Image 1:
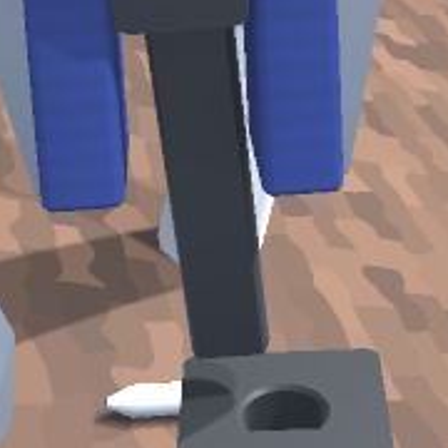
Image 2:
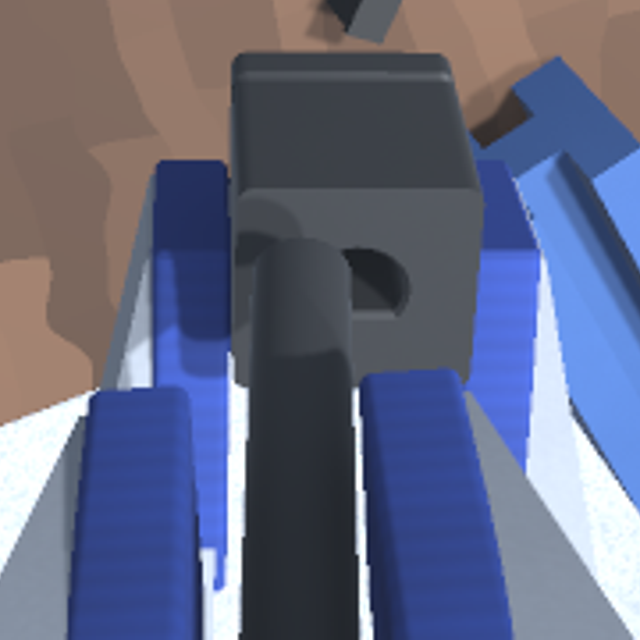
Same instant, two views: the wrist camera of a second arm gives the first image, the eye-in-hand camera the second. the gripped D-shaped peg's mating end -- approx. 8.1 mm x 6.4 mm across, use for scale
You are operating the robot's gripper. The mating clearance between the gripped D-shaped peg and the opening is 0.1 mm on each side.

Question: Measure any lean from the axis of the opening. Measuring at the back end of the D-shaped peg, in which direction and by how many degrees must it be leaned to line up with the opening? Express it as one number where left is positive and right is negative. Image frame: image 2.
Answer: -4°

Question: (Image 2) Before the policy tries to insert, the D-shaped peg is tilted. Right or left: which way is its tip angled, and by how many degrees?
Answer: Right, 4 degrees

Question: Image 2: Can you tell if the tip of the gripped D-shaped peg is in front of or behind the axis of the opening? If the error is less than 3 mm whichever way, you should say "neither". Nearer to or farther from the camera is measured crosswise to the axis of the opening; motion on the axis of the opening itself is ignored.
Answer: In front

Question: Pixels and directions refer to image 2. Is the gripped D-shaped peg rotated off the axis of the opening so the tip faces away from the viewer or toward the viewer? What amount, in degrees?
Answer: Toward, 6°
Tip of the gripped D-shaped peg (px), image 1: [230, 343]
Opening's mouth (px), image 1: [283, 411]
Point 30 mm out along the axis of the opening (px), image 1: [273, 141]
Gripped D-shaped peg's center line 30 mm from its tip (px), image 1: [197, 91]
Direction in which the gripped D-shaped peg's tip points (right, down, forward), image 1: [0.08, 0.87, 0.49]
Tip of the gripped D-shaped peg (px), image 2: [301, 272]
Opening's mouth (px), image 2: [356, 291]
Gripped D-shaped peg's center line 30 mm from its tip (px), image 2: [300, 583]
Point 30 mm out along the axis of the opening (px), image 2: [391, 555]
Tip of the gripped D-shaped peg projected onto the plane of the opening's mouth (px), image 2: [298, 238]
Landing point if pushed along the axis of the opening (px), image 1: [232, 381]
